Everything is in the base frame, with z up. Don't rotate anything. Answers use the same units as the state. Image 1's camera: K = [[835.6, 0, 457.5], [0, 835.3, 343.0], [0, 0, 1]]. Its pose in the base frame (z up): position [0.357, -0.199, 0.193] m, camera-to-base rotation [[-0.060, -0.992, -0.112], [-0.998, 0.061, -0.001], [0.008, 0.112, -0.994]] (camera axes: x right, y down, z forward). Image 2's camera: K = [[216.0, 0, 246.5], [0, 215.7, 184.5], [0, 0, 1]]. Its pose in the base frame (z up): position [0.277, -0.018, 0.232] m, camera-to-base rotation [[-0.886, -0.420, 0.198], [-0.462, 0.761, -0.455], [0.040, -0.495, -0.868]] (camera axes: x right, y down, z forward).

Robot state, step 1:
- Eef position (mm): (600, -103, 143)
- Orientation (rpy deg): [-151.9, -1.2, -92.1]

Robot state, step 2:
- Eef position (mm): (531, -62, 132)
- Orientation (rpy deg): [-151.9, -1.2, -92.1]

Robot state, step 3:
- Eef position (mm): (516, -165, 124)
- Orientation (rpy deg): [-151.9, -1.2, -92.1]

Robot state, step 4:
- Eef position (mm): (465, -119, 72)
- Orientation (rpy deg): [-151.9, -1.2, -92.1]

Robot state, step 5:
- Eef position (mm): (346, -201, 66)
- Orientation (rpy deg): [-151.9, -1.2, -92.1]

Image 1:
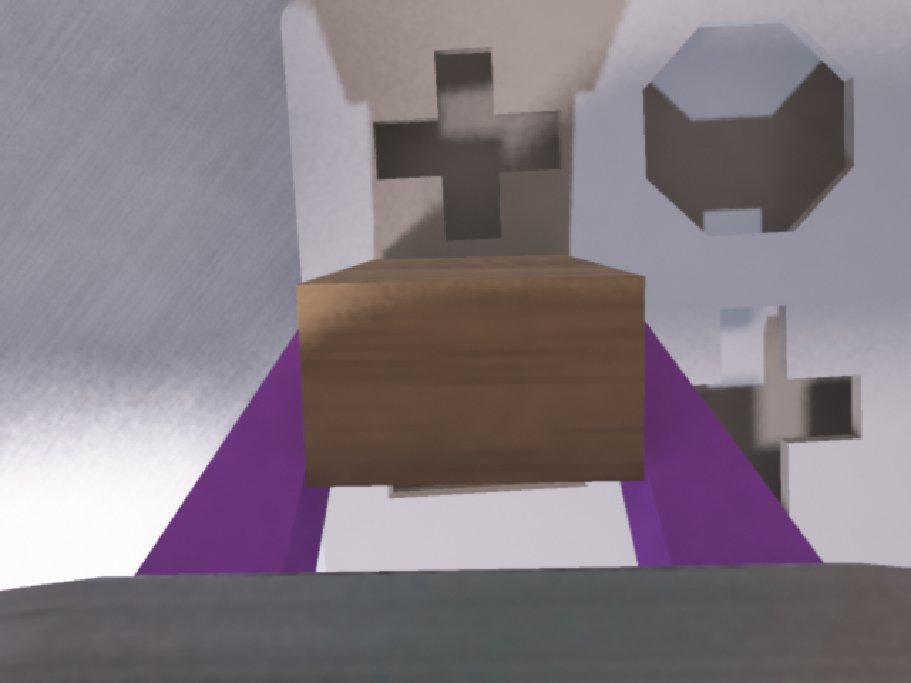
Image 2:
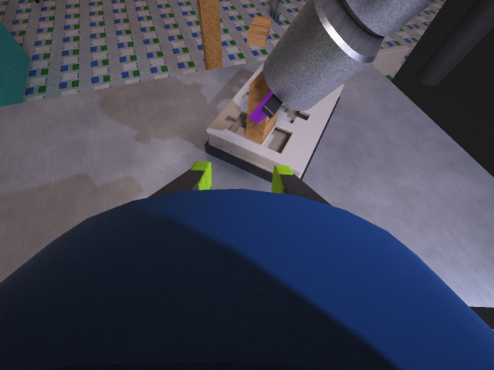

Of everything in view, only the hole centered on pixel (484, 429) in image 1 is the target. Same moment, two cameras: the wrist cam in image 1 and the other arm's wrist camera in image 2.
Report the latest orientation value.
[-151.9, -1.2, -92.1]
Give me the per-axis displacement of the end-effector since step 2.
(-185, -139, -66)
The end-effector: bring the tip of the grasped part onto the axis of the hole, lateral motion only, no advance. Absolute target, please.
(323, -202, 66)
